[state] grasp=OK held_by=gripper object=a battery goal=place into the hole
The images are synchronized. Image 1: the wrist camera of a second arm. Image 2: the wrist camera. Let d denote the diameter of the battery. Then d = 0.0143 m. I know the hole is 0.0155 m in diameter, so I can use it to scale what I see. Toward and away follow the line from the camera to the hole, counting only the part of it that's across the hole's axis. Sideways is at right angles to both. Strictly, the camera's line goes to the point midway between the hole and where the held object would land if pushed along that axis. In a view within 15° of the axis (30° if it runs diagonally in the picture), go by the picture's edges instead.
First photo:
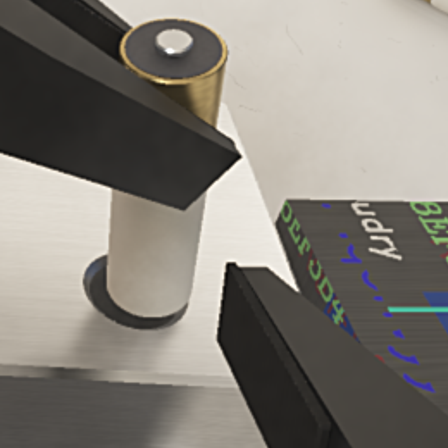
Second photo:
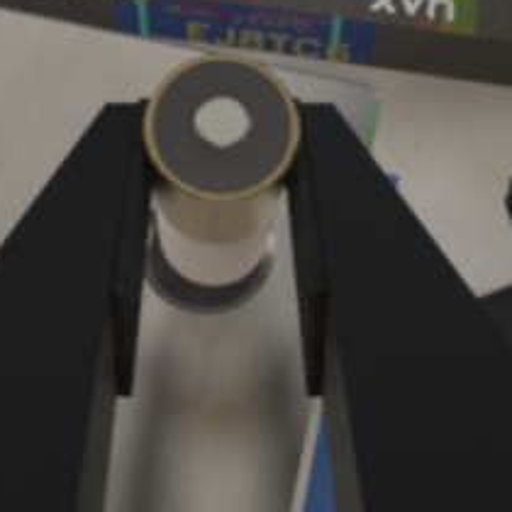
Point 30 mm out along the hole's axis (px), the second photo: (203, 146)
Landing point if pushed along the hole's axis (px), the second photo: (213, 236)
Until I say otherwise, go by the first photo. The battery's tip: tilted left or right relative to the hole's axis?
Right
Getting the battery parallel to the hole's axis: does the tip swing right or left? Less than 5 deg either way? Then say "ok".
Left
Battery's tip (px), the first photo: (149, 285)
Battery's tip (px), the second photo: (213, 231)
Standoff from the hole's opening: 1.9 mm
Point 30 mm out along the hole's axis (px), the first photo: (181, 153)
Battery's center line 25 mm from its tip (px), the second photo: (217, 187)
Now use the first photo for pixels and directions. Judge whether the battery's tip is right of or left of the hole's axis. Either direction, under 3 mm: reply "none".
none
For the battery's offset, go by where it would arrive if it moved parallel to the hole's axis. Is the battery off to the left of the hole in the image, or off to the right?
It's off to the right.
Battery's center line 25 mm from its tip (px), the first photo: (159, 180)
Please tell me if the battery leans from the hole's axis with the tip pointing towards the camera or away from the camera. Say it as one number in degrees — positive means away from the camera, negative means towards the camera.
7.8
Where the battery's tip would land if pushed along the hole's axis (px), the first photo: (146, 292)
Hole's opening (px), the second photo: (206, 247)
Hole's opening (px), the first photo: (135, 289)
